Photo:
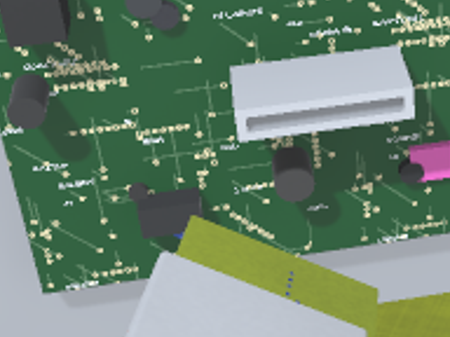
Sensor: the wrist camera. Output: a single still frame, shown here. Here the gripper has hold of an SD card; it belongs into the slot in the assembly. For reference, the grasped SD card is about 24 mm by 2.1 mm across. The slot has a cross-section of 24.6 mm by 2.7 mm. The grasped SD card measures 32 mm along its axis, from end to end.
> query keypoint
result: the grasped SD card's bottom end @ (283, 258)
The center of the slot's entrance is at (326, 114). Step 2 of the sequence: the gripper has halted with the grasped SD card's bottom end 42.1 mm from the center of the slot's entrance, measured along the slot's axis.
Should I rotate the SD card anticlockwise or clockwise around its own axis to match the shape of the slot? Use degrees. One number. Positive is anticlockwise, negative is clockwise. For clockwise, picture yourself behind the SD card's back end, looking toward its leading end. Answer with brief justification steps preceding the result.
Across its leading end, its midline runs from (189, 221) to (375, 295)
Matched to the slot, that would run from (183, 263) to (383, 253)
So it's rolled about 28° clockwise
Final answer: 28
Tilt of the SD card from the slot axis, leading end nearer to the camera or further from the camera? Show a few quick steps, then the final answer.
Leading end at (283, 258)
10 mm back along its center line: (273, 303)
If it were straight, that would be at (290, 314)
The difference has a component of 12.0 px nearer to the camera
At about 6.85 px/mm, that's 12.0 / 6.85 = 1.8 mm
Its back end leans asin(1.8 / 10) = 10° that way, so its leading end points further from the camera
Final answer: further
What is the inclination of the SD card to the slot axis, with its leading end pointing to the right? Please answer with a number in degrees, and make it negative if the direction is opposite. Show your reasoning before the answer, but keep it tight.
Leading end at (283, 258)
10 mm back along its center line: (273, 303)
If it were straight, that would be at (290, 314)
The difference has a component of 15.2 px to the left
At about 9.02 px/mm, that's 15.2 / 9.02 = 1.7 mm
Its back end leans asin(1.7 / 10) = 10° that way, so its leading end points to the right
Final answer: 10
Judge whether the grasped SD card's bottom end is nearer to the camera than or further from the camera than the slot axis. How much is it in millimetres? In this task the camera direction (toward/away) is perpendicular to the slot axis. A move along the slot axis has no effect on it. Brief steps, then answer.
Leading end at (283, 258), slot at (326, 114)
Gap along the axis ≈ 42.1 mm
Pushed straight in, it lands at (258, 83)
Its miss has a component of 42.6 px nearer to the camera
Scale that way ≈ 5.62 px/mm
Offset = 42.6 / 5.62 = 7.6 mm
Final answer: 7.6 mm nearer
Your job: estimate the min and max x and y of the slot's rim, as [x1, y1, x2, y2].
[245, 96, 404, 132]
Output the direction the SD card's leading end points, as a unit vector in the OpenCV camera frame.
[0.01, -0.36, 0.93]
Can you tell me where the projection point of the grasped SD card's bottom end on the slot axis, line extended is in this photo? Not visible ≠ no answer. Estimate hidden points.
(366, 291)
